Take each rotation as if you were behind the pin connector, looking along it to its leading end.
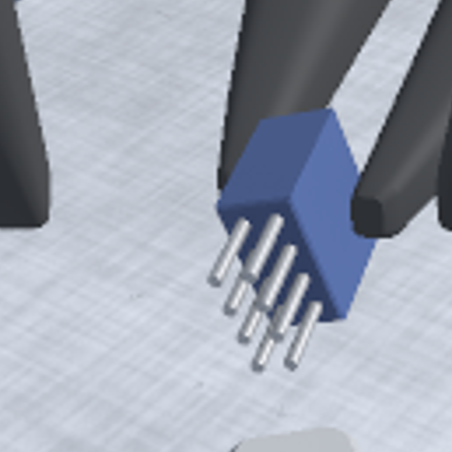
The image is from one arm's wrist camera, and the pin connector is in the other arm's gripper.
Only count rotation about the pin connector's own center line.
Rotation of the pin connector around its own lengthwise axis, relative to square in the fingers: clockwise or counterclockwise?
clockwise
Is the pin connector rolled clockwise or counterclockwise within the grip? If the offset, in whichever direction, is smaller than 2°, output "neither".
clockwise
